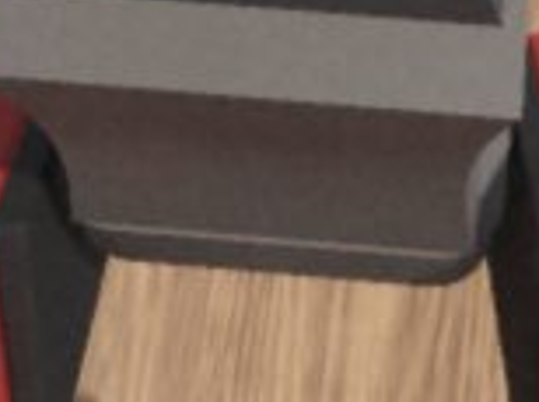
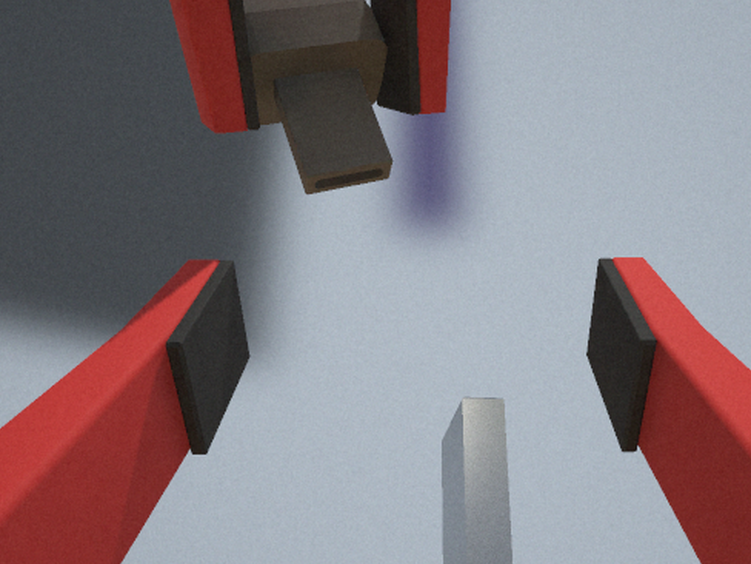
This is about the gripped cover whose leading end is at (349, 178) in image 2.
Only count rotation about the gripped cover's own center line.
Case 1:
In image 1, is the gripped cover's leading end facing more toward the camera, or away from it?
away
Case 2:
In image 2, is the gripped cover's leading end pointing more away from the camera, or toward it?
toward
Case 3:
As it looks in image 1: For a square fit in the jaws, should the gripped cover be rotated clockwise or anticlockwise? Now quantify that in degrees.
5° anticlockwise
